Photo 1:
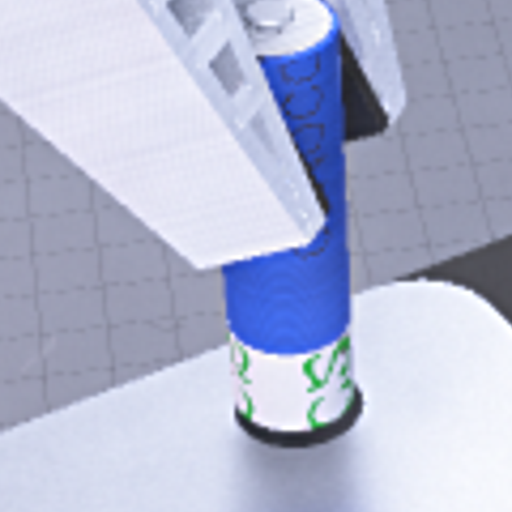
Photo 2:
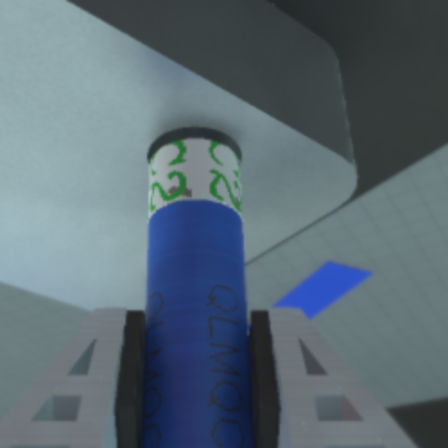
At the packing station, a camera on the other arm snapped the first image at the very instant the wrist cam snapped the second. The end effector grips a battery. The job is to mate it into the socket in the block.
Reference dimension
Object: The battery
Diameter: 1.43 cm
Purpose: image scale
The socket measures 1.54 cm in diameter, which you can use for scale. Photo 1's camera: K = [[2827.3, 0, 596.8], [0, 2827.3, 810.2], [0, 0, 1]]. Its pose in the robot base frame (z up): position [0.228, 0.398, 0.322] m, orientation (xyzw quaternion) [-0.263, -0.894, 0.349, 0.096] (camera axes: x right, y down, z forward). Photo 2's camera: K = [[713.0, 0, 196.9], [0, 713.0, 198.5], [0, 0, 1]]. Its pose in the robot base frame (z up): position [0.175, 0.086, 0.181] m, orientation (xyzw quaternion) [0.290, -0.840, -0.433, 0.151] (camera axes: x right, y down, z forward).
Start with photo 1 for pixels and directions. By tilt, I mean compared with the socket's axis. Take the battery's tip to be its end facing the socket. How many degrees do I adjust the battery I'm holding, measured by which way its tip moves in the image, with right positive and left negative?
2.2°
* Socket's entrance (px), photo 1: (298, 405)
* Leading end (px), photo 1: (294, 393)
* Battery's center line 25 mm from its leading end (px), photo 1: (282, 218)
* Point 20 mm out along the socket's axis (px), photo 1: (283, 267)
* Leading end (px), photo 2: (194, 164)
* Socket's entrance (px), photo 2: (194, 158)
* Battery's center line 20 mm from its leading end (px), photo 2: (196, 276)
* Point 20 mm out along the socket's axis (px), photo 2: (194, 265)
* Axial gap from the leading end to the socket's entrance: 1.7 mm
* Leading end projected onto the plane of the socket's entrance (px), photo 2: (194, 156)
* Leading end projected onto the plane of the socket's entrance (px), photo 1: (295, 404)
